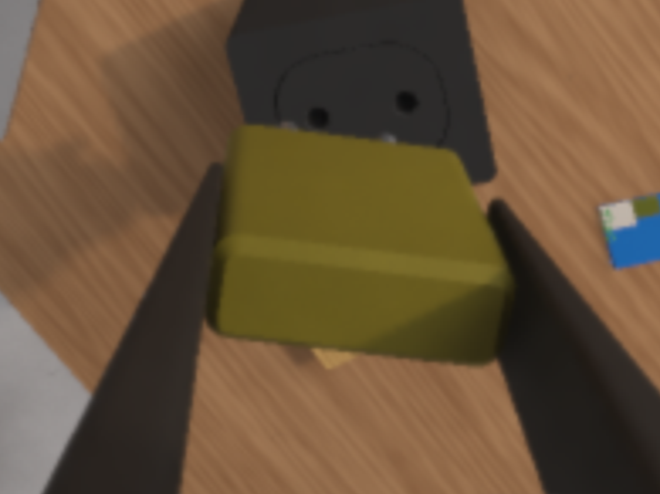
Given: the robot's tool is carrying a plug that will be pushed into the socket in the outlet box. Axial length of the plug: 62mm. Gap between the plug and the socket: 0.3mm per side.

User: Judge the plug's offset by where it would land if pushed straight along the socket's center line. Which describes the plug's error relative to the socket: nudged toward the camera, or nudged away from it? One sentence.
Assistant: It's nudged toward the camera.
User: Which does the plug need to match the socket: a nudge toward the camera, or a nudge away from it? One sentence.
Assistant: It needs a nudge away from the camera.
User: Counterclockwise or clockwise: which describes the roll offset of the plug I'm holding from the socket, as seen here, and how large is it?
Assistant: Clockwise, 21°.
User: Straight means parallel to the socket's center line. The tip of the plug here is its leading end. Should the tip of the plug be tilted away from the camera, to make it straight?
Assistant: No
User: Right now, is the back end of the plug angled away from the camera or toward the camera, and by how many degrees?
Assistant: Toward the camera, 6 degrees
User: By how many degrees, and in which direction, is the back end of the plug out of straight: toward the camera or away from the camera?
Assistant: 6°, toward the camera
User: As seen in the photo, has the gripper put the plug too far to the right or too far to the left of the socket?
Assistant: It has put it too far to the left.
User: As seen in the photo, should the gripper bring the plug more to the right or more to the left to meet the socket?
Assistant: It should bring it more to the right.
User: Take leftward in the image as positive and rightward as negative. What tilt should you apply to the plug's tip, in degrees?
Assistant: -5°
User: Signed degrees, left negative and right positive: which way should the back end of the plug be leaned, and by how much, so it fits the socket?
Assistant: -5°
